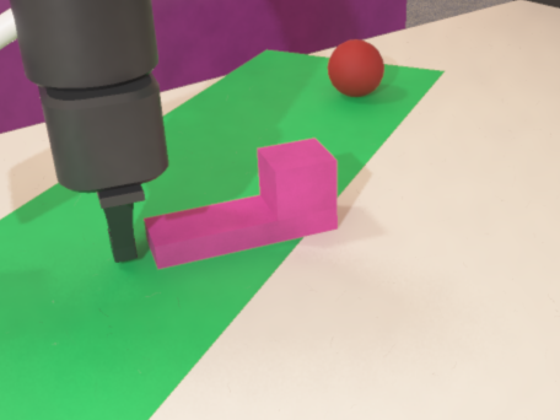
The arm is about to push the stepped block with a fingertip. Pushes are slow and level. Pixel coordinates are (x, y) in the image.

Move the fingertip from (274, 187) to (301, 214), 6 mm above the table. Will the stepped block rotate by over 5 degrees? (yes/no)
yes
